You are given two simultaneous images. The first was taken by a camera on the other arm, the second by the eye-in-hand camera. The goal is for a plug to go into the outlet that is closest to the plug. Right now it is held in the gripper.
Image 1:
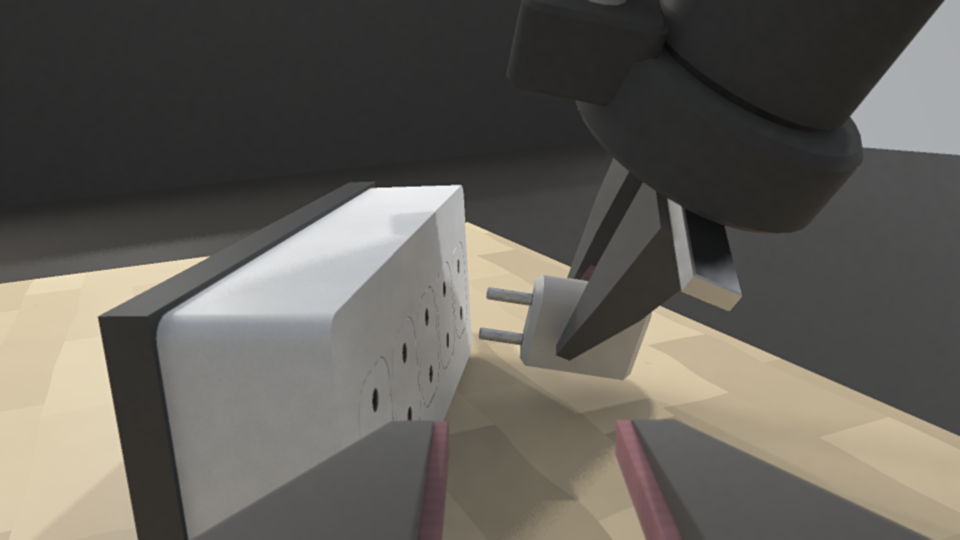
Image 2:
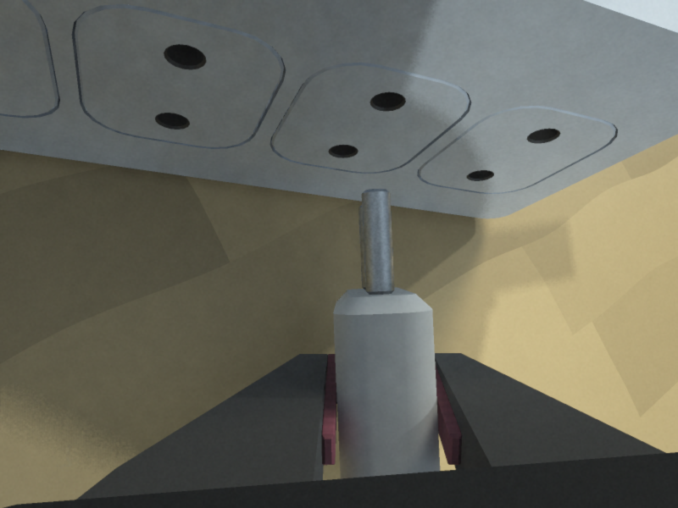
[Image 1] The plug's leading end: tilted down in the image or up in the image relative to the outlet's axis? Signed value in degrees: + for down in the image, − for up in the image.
-9
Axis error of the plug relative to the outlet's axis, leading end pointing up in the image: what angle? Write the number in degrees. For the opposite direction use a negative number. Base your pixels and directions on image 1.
+9
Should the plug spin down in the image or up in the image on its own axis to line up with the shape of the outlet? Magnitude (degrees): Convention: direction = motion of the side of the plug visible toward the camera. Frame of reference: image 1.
up, 23°
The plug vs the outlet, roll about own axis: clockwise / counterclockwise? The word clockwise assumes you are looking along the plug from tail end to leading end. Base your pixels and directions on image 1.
counterclockwise
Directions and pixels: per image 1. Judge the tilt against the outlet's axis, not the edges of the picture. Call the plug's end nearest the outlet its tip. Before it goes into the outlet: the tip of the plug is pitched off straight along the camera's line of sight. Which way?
Toward the lens
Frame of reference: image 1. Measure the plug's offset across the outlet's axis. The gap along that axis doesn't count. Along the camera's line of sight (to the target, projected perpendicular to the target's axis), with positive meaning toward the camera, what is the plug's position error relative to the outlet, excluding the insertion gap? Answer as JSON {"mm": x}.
{"mm": -1.4}
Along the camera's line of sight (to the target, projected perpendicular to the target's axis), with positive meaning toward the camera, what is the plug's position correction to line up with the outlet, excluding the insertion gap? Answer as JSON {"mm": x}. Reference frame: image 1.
{"mm": 1.4}
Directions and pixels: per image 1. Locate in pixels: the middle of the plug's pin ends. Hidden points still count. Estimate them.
[482, 313]
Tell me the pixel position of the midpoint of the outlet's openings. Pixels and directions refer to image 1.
[446, 314]
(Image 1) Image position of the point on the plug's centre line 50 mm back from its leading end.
[622, 334]
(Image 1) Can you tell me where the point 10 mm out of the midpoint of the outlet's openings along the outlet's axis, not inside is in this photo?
[474, 314]
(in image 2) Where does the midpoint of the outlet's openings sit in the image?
[363, 128]
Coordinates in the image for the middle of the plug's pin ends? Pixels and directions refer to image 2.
[372, 198]
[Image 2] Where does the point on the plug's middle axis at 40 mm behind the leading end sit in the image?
[383, 433]
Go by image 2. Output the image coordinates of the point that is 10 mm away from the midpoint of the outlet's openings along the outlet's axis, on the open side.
[364, 181]
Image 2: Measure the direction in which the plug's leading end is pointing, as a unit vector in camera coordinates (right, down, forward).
[-0.04, -1.00, 0.03]
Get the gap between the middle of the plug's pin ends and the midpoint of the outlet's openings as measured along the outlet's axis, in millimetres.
12.9 mm
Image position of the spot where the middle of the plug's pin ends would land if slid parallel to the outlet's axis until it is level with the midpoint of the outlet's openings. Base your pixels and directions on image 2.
[370, 130]
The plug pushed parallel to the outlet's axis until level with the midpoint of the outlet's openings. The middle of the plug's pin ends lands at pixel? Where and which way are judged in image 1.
[446, 313]
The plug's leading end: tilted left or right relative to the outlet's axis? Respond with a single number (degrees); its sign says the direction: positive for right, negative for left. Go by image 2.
-1
